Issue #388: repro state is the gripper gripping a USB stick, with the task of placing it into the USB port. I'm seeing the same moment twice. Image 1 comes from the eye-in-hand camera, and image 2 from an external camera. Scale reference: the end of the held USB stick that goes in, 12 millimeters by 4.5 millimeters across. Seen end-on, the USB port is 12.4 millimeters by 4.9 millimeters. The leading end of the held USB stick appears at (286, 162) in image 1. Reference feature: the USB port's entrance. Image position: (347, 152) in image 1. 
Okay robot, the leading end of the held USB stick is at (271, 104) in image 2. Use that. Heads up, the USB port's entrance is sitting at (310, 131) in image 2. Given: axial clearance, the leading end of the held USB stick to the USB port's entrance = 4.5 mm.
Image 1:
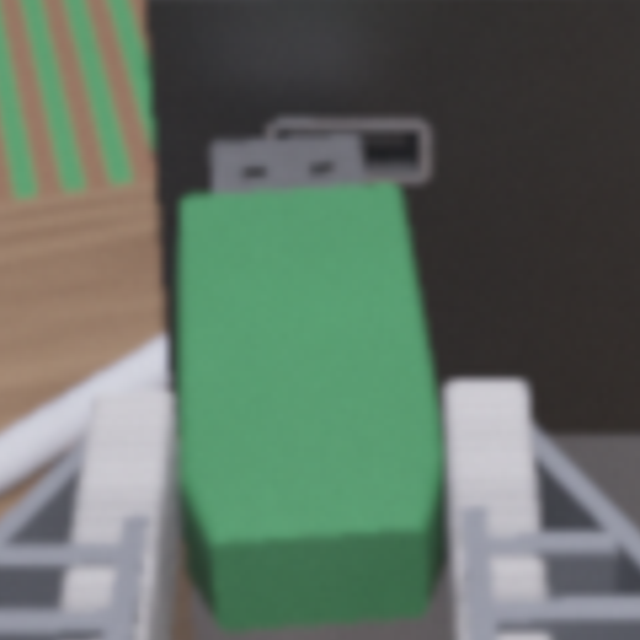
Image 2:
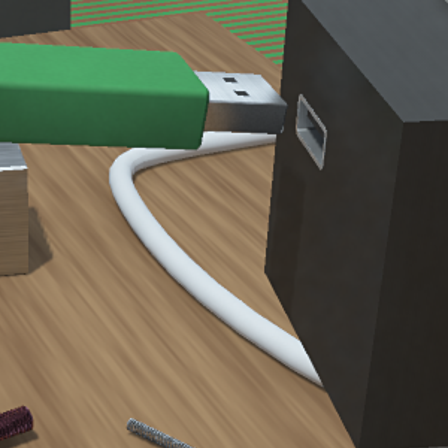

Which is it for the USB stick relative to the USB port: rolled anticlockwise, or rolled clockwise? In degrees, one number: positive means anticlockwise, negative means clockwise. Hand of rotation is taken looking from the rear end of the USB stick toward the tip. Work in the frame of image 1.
+1
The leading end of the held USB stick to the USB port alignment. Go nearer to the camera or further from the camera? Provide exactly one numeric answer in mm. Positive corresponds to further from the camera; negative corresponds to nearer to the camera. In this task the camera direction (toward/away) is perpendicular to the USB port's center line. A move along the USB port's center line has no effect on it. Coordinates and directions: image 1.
+2
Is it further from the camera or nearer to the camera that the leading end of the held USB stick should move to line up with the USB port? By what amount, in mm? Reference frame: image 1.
2 mm further
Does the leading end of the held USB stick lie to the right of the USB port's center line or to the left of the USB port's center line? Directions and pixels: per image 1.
left
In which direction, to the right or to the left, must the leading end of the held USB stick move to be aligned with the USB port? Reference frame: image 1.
right
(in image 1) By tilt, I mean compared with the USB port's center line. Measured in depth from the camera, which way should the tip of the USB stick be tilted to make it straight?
Toward the camera
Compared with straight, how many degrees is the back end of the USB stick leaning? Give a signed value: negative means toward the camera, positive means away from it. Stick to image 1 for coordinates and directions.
-7°
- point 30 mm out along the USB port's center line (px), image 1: (346, 392)
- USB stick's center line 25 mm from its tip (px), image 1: (300, 327)
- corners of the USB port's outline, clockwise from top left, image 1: (273, 128), (421, 127), (421, 176), (274, 177)
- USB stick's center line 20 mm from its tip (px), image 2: (133, 97)
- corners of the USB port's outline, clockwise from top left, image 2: (300, 97), (325, 132), (321, 166), (297, 130)
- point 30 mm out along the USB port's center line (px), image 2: (95, 142)
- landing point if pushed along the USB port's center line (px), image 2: (302, 102)
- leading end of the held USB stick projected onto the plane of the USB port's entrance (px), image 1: (287, 130)
